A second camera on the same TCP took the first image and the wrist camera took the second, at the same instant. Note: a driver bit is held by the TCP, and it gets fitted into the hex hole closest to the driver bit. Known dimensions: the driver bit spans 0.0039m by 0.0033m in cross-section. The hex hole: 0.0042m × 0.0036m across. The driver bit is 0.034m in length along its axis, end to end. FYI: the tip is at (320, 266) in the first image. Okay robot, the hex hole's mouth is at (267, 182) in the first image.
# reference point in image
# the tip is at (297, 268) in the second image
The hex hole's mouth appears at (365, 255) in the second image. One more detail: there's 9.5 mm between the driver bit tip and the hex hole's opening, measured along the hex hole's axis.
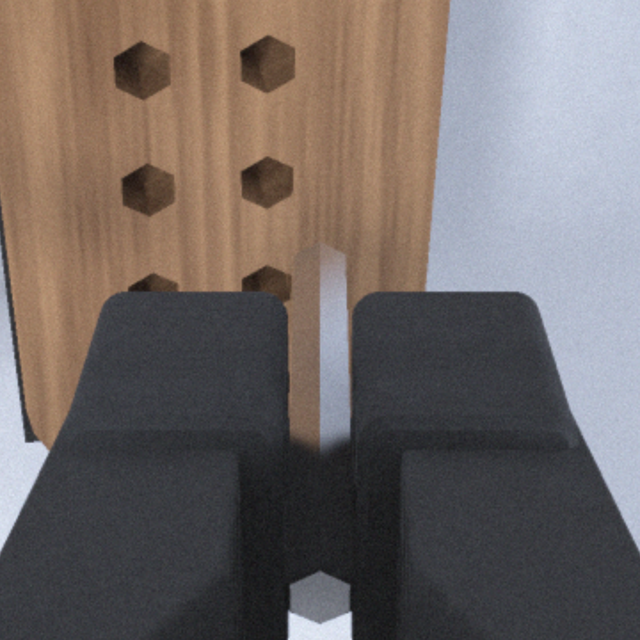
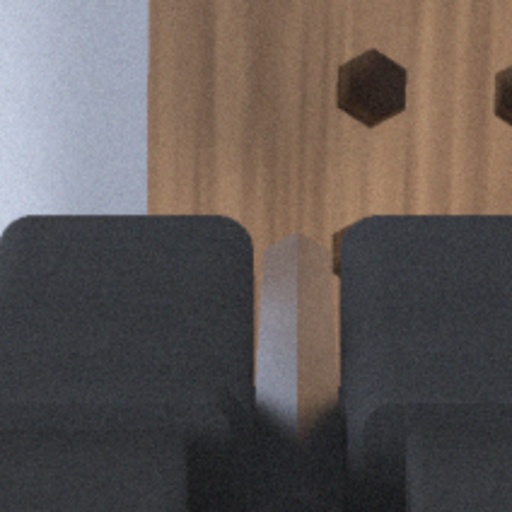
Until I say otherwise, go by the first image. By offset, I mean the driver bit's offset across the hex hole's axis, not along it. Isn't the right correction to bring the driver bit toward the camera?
Yes
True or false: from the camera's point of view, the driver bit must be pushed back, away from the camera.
False
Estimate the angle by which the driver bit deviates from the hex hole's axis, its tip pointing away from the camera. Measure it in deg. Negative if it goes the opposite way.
8
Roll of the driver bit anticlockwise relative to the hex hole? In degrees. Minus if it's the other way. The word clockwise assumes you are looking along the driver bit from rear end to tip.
1
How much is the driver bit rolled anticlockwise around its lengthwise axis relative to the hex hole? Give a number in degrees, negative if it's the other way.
1
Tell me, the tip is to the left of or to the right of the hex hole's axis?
right
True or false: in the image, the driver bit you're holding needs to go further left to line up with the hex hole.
True
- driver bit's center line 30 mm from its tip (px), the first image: (320, 544)
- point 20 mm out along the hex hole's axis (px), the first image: (314, 351)
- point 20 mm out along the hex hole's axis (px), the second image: (304, 333)
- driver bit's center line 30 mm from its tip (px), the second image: (297, 496)
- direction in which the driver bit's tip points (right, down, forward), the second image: [0.00, -0.39, 0.92]
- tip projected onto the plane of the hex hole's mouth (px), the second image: (326, 235)
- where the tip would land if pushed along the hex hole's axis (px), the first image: (297, 192)
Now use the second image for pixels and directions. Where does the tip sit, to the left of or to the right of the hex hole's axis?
left
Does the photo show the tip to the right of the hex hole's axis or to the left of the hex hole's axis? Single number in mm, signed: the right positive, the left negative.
-2.1
